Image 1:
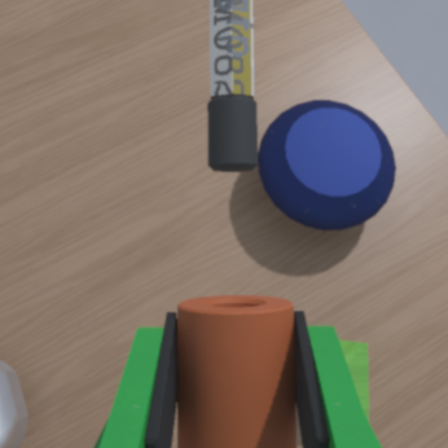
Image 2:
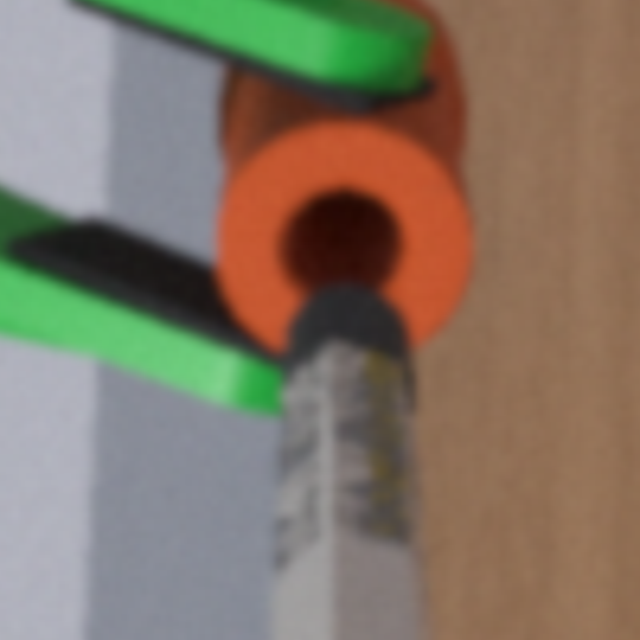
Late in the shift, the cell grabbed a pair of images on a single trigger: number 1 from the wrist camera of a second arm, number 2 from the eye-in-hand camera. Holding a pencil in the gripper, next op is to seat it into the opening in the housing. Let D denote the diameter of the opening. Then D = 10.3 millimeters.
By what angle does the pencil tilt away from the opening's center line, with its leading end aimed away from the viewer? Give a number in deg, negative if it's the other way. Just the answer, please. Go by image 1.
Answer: 0

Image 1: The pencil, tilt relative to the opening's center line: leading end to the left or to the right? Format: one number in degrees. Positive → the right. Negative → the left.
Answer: 0
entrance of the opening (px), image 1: (235, 302)
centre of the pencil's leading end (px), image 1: (232, 170)
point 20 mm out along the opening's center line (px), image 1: (234, 196)
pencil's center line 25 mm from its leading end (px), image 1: (231, 45)
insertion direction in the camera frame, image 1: [0.01, 0.99, -0.12]
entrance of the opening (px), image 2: (345, 248)
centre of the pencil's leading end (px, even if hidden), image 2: (347, 340)
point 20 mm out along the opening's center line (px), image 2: (347, 321)
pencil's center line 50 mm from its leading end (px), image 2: (352, 608)
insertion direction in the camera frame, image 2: [0.01, -0.33, 0.94]
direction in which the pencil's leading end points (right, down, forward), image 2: [0.02, -0.33, 0.94]
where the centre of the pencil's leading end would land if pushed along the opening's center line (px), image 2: (345, 246)
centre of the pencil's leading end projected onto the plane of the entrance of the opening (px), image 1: (234, 302)
